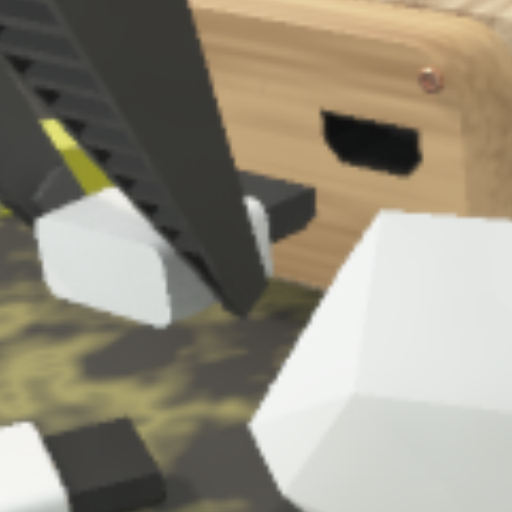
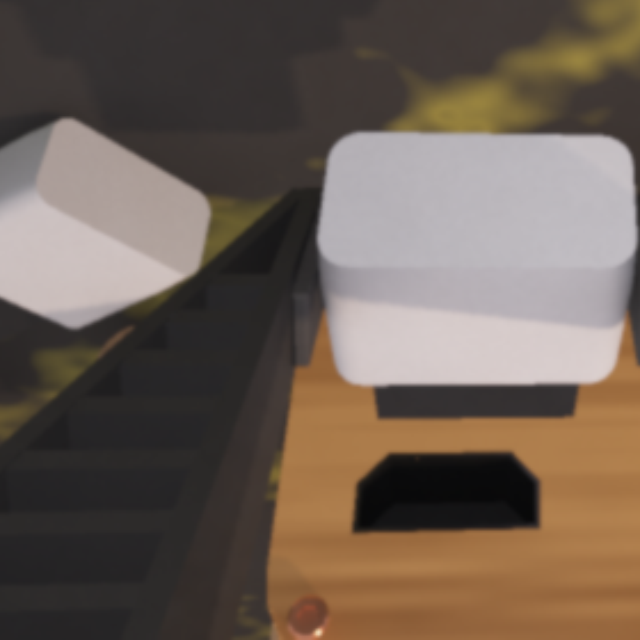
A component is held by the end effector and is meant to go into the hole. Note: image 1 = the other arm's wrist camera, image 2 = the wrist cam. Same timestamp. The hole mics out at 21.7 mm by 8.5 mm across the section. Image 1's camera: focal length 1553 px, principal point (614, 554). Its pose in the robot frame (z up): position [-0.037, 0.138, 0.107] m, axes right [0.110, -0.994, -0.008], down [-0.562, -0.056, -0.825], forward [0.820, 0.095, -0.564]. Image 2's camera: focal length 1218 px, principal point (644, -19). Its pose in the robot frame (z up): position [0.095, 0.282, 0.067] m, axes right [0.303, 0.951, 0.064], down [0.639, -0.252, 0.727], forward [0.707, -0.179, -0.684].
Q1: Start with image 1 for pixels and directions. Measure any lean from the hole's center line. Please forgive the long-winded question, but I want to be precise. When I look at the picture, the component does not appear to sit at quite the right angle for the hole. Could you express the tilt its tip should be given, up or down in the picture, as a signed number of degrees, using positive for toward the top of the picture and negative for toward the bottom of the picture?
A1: +2°
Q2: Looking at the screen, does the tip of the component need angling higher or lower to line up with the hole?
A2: Higher
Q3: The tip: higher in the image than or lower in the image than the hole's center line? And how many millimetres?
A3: Lower, 0.5 mm
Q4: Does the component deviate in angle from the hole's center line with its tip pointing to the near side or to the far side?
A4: Far side
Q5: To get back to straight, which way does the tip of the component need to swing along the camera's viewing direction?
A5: Toward the camera
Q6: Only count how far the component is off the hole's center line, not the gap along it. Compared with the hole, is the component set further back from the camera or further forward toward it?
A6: Further back
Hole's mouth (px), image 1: (371, 145)
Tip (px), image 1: (269, 198)
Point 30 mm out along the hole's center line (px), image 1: (262, 198)
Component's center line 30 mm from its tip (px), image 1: (145, 252)
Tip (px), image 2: (478, 383)
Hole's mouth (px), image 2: (448, 490)
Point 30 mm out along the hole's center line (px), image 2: (449, 383)
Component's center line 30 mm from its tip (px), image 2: (480, 251)
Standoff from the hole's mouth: 25.2 mm
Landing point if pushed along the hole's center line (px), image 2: (474, 472)
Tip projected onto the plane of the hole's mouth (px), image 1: (359, 154)
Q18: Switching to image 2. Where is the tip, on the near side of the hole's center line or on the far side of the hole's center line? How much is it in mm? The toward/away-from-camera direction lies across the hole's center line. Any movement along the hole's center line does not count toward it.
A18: Far side, 2.2 mm
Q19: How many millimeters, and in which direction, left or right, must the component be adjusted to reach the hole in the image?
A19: 3.1 mm, left
